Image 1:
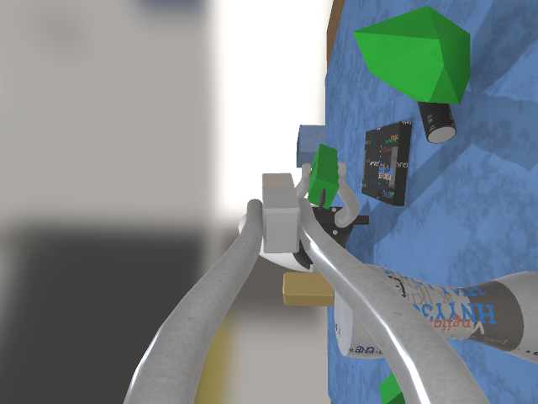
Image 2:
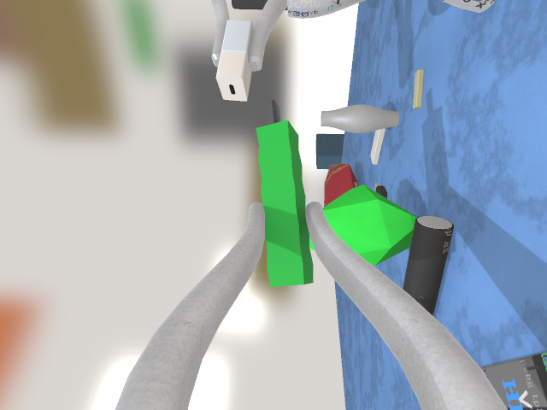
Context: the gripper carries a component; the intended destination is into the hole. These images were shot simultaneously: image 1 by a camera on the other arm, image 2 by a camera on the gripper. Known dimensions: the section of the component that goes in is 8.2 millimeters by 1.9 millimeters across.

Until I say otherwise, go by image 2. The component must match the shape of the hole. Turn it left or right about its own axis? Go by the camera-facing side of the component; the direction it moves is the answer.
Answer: Right

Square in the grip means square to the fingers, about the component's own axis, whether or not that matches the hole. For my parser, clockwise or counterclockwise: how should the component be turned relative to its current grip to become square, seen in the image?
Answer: clockwise

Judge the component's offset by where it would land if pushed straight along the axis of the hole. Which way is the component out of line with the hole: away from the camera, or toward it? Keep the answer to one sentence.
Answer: It is out of line toward the camera.

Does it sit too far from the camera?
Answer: No.
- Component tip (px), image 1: x=321, y=205
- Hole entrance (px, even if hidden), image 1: x=276, y=192
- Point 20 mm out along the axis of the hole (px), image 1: x=275, y=178
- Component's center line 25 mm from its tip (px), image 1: x=322, y=187
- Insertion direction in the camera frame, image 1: [0.02, 0.45, -0.89]
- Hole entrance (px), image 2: x=232, y=89
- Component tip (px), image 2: x=275, y=103
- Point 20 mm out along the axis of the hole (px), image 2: x=226, y=120
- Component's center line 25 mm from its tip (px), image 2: x=279, y=151
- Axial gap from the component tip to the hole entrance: 18.6 mm
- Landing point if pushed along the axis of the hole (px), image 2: x=279, y=71
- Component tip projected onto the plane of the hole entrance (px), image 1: x=328, y=221
